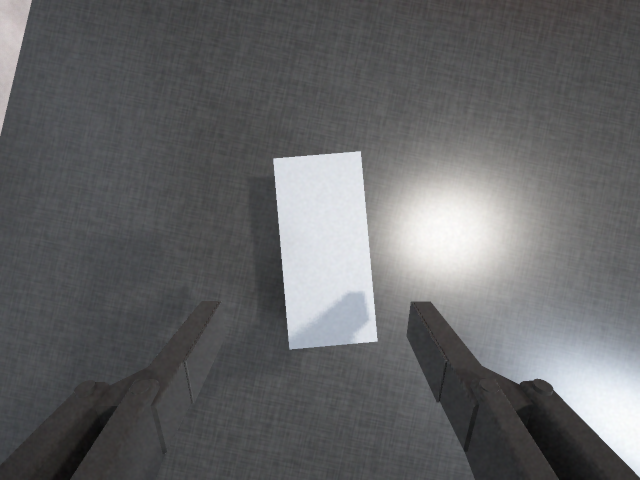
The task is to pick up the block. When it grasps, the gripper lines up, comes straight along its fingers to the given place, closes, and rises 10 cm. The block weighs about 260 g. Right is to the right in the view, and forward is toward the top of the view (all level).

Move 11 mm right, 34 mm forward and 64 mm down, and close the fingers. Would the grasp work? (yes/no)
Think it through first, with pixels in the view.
Open fingertips: [270, 243] and [393, 243]
Their height above the table: 24 mm
Way in: clear.
The fingers overlap it by 29 mm from their tips.
Width at the pads: 53 mm
Once gripped, the pads press on it head-on.
Weight: about 260 g
Center of mass: [324, 249]
The pads can hold that.
Answer: yes
